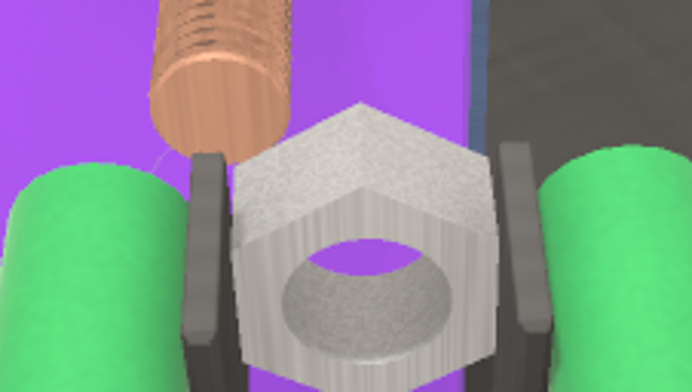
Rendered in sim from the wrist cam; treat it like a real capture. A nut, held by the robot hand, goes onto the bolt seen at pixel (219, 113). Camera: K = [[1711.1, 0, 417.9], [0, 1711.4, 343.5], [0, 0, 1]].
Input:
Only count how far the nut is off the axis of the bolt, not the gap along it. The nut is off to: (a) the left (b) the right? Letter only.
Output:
b
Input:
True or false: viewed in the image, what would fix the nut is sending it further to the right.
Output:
False
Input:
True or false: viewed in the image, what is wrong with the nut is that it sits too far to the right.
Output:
True
